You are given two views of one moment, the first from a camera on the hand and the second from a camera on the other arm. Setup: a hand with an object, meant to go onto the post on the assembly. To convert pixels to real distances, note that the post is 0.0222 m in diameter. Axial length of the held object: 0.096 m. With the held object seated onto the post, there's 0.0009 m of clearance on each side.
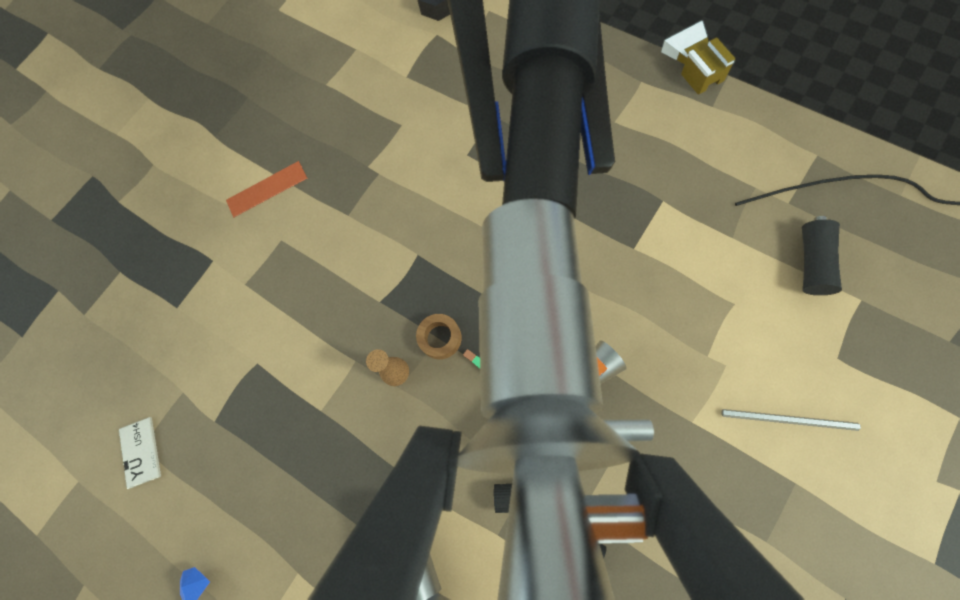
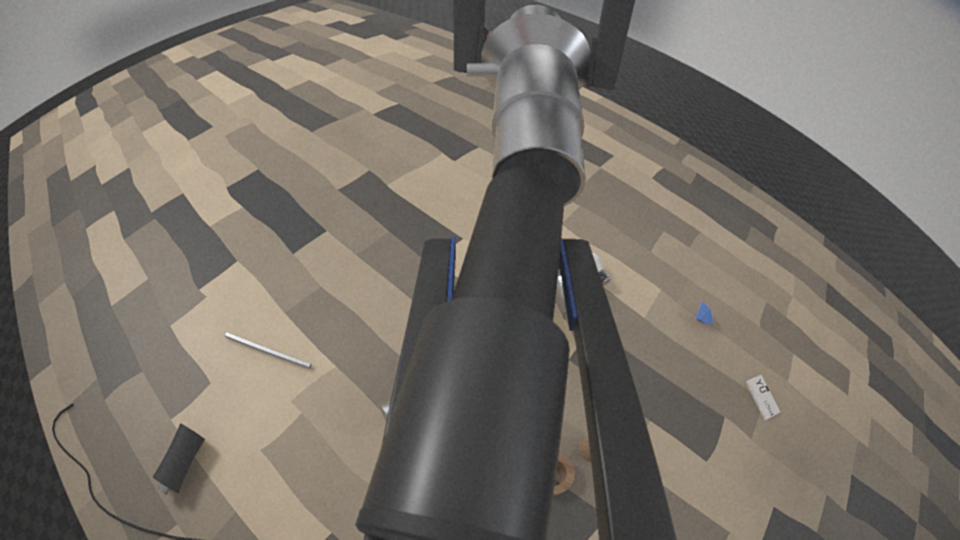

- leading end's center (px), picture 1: (527, 226)
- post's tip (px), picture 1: (538, 214)
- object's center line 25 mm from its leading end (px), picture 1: (533, 304)
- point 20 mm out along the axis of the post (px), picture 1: (533, 278)
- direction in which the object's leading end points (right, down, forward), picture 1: [-0.02, -0.90, 0.44]
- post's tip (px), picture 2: (524, 201)
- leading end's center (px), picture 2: (538, 182)
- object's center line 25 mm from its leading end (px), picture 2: (538, 126)
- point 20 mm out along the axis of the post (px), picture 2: (531, 163)
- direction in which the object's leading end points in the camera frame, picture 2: [-0.08, 0.85, -0.52]
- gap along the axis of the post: 6 mm
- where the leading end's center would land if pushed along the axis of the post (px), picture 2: (536, 193)
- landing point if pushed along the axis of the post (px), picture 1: (529, 208)

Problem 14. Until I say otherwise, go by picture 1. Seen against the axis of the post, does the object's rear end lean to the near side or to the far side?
near side

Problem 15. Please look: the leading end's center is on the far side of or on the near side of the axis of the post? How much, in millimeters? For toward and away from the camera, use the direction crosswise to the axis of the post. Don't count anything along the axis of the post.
near side, 4 mm

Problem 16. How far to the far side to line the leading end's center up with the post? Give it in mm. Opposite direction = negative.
4

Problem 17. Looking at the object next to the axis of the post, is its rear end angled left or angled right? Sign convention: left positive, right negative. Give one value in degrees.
-7

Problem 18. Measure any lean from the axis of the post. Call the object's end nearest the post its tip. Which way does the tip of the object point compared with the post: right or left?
Left
